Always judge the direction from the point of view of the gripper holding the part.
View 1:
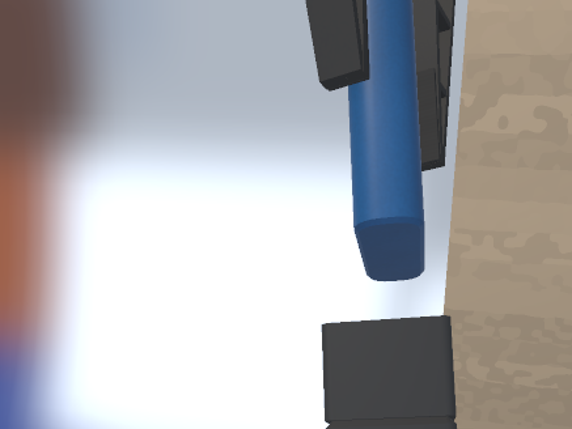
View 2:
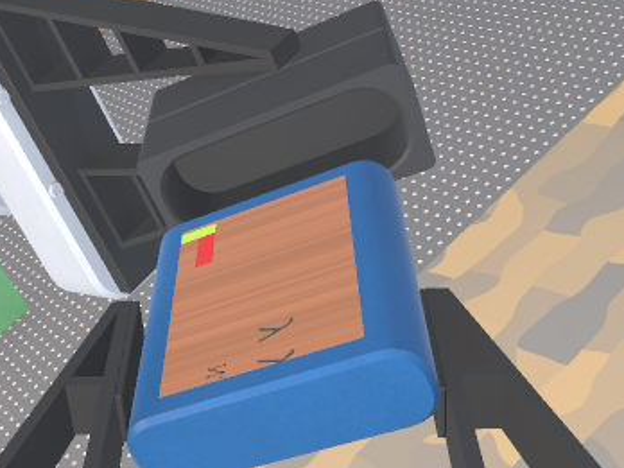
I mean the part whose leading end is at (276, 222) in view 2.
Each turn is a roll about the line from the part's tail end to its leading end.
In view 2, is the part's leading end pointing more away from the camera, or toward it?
Away
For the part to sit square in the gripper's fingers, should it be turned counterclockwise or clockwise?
Clockwise
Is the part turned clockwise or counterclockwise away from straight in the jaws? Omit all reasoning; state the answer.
Counterclockwise
